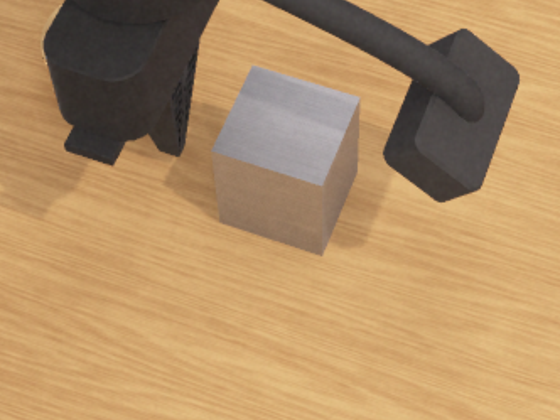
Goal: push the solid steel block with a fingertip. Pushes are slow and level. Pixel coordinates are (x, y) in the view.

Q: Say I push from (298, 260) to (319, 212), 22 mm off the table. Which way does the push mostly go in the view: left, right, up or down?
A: up

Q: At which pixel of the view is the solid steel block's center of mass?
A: (287, 161)

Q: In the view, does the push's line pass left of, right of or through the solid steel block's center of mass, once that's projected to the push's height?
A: Right of it

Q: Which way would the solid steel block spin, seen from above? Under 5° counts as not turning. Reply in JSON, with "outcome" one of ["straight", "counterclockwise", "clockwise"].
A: {"outcome": "counterclockwise"}
